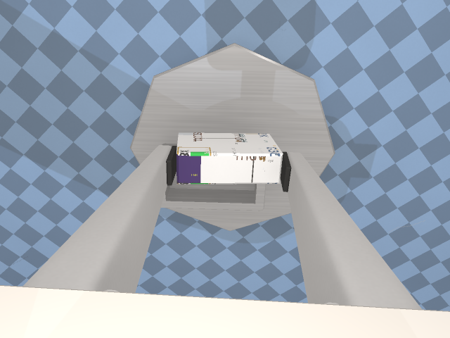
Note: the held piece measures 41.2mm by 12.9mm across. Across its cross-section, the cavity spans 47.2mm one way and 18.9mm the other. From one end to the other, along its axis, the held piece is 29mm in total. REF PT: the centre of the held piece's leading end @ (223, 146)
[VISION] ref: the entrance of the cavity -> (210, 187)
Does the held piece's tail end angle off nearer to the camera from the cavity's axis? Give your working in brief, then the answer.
If it were straight, the held piece would be seen about 26° from end-on
It's seen about 19° from end-on
Its tail end leans 26 - 19 = 7° nearer to the camera, so its leading end points further from the camera
=> yes
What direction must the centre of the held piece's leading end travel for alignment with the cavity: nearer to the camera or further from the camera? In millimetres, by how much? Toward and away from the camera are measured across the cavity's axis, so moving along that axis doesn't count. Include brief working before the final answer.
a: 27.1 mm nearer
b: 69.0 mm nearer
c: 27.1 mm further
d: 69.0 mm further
Leading end at (223, 146), cavity at (210, 187)
Gap along the axis ≈ 6.3 mm
Pushed straight in, it lands at (224, 140)
Its miss has a component of 48.0 px nearer to the camera
Scale that way ≈ 1.77 px/mm
Offset = 48.0 / 1.77 = 27.1 mm
=> c
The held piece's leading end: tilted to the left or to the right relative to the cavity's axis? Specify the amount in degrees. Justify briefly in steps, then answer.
Leading end at (223, 146)
20 mm back along its center line: (227, 161)
If it were straight, that would be at (222, 167)
The difference has a component of 5.2 px to the right
At about 2.43 px/mm, that's 5.2 / 2.43 = 2.1 mm
Its tail end leans asin(2.1 / 20) = 6° that way, so its leading end points to the left
=> left, 6°
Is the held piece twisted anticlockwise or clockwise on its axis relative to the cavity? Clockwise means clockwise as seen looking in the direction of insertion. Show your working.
Across its leading end, its midline runs from (180, 145) to (265, 146)
Matched to the cavity, that would run from (180, 147) to (266, 145)
So it's rolled about 2° clockwise
=> clockwise
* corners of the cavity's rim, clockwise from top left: (163, 169), (257, 172), (255, 203), (165, 201)
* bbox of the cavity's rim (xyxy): [163, 169, 257, 203]
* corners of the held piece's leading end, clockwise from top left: (180, 133), (266, 134), (264, 157), (180, 157)
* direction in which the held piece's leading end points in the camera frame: [-0.09, -0.38, 0.92]
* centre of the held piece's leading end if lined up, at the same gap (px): (209, 193)
